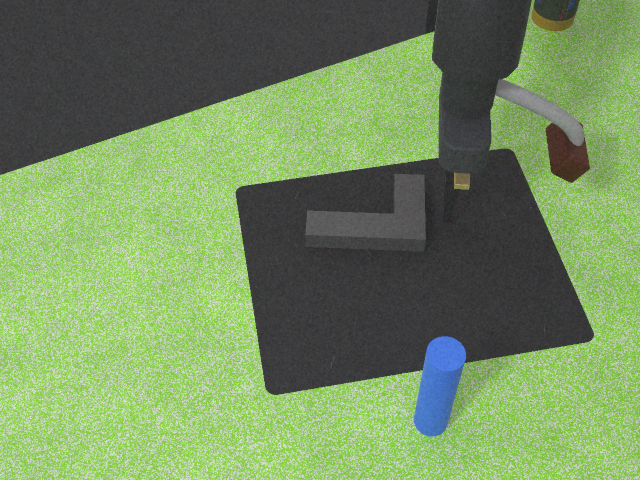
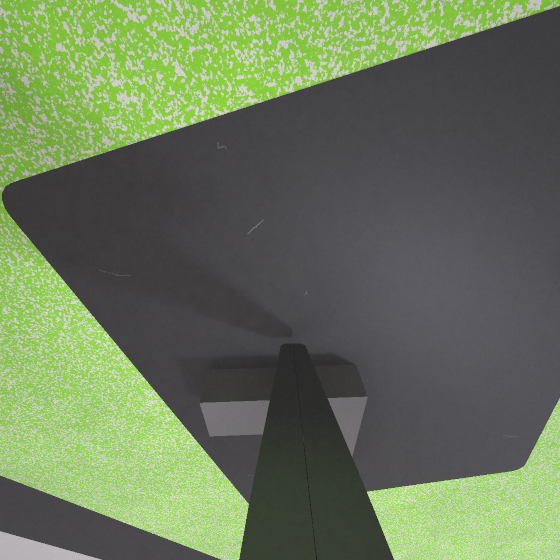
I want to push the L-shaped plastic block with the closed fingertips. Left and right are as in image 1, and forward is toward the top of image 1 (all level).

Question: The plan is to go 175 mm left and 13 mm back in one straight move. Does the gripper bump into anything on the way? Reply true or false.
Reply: true
